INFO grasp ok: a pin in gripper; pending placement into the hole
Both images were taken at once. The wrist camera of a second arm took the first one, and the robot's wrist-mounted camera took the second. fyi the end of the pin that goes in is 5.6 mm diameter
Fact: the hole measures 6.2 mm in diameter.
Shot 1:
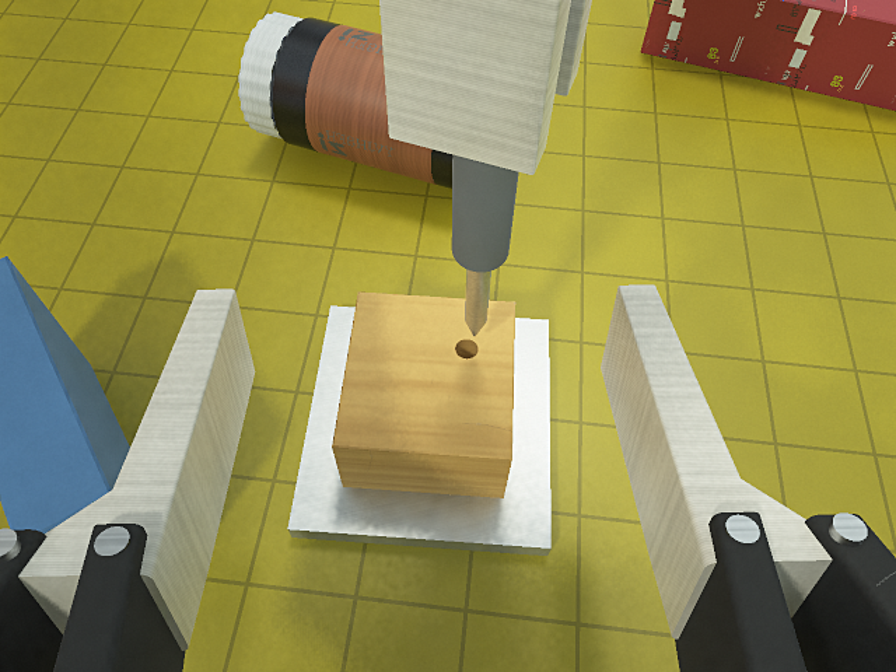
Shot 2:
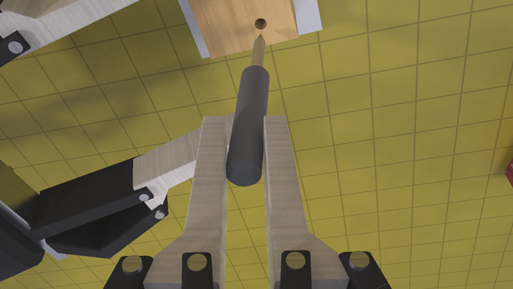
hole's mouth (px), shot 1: (466, 348)
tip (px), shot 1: (474, 335)
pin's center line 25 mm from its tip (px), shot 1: (478, 280)
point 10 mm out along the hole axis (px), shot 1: (468, 328)
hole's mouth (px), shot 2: (260, 24)
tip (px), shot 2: (260, 34)
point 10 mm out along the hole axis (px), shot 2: (260, 33)
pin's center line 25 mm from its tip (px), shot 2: (257, 62)
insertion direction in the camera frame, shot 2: [0.01, -0.68, 0.73]
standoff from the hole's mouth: 0.0075 m
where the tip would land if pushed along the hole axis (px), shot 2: (260, 27)
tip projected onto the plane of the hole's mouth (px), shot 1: (473, 350)
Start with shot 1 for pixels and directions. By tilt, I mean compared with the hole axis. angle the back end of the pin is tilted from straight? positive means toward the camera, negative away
+3°
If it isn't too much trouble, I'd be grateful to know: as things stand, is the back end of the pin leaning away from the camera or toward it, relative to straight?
Toward
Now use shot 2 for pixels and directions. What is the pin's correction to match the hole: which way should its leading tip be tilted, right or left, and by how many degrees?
Left, 4 degrees
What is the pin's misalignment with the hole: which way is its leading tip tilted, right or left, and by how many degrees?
Right, 4 degrees
